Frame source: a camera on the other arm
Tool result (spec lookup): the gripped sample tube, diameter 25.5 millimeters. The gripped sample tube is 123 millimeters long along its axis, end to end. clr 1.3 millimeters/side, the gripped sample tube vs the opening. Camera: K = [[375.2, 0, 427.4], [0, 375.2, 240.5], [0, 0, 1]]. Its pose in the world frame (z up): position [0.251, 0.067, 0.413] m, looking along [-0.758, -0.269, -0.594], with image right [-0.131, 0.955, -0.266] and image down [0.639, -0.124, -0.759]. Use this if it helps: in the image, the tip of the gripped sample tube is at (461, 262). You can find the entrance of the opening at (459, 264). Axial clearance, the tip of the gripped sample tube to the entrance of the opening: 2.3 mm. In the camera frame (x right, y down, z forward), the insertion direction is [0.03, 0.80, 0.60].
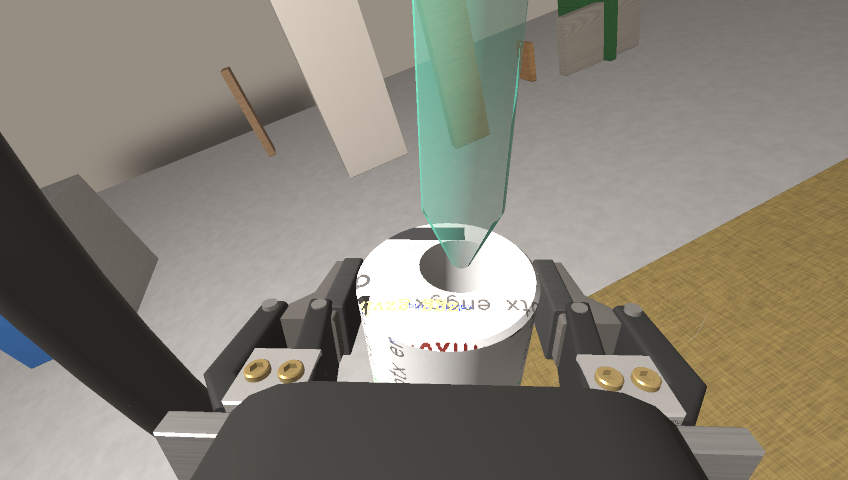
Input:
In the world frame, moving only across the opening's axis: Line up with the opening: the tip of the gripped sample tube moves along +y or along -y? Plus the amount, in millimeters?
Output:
-y, 0.7 mm
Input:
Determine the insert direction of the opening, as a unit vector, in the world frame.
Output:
[0.05, -0.24, -0.97]
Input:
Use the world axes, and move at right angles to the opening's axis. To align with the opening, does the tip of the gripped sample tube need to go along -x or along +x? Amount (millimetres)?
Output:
-x, 1.5 mm
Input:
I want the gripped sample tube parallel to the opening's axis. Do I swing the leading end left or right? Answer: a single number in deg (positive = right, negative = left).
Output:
-0.1
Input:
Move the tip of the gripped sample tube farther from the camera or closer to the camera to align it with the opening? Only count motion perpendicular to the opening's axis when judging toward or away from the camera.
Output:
Farther
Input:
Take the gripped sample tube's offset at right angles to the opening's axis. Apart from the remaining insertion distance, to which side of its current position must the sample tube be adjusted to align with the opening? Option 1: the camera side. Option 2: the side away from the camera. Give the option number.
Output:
2
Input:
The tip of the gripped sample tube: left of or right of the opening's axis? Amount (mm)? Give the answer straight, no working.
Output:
Right, 0.6 mm
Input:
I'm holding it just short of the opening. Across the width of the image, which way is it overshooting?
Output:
To the right.
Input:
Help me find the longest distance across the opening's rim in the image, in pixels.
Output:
80 px
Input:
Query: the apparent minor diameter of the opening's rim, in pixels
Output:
52 px
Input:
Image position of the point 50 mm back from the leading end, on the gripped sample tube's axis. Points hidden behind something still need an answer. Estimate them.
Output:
(465, 116)
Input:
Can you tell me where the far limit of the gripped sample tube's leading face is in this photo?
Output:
(461, 256)
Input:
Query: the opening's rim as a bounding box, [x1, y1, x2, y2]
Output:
[419, 240, 499, 292]
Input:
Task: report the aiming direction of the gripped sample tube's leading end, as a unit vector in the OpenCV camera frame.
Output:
[0.03, 0.80, 0.60]
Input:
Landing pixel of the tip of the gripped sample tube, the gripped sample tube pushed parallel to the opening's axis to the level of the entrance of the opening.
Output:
(460, 267)
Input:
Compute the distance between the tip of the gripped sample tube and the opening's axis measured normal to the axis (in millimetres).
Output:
1.6 mm
